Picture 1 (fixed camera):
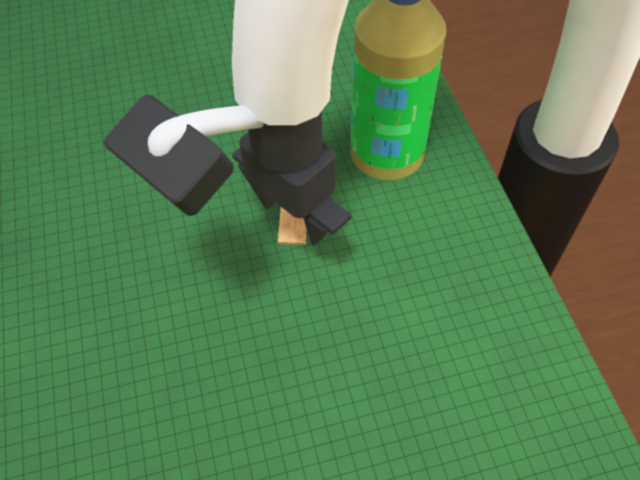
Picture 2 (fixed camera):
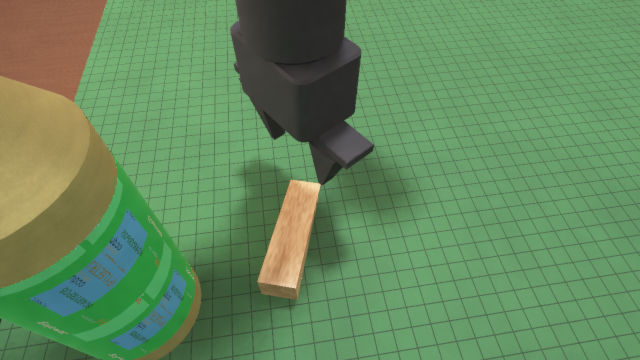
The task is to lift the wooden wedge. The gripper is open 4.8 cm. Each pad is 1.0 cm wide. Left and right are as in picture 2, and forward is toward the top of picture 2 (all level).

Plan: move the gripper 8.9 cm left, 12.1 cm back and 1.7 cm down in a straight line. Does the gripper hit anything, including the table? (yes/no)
yes
